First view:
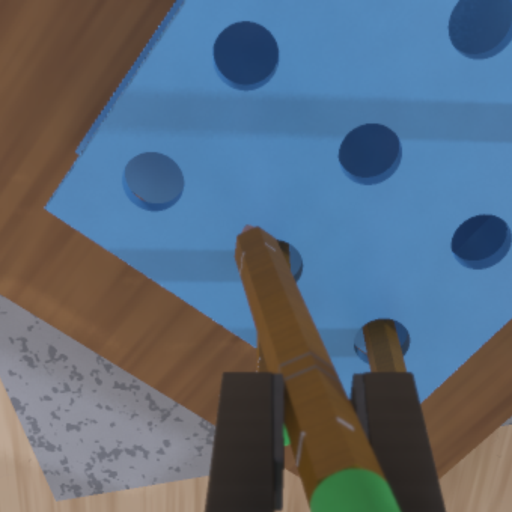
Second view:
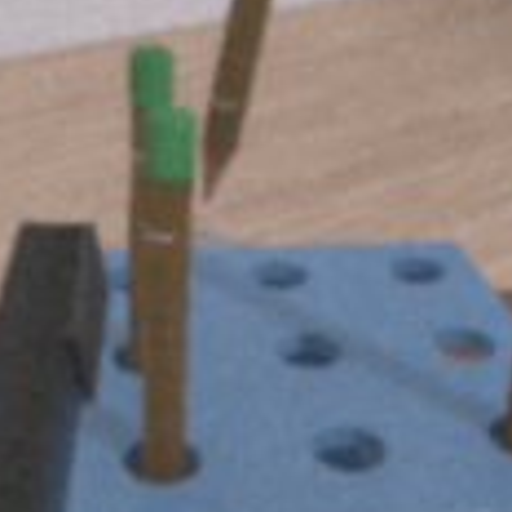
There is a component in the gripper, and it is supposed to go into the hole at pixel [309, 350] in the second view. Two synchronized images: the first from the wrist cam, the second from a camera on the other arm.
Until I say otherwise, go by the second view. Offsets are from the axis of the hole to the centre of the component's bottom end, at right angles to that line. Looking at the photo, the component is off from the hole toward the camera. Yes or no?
No
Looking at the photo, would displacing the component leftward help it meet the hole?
No
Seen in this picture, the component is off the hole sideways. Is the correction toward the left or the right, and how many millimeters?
Toward the right, 26.4 mm
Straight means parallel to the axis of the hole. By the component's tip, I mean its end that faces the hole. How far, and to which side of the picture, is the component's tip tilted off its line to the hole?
10° to the left
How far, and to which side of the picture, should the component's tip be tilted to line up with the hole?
10° to the right
